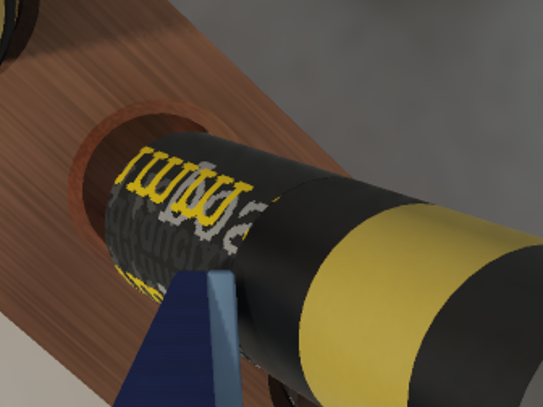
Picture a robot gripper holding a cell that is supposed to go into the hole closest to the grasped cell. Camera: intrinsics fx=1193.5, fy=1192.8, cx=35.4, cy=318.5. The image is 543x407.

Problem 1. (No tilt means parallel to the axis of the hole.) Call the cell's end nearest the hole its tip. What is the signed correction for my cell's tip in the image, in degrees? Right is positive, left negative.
19°
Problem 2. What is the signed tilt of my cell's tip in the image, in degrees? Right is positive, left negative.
-19°
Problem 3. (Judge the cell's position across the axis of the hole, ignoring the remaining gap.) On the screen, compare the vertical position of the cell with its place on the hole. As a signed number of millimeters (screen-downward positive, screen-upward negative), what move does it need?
+2 mm
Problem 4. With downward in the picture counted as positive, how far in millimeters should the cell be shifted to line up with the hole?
+2 mm
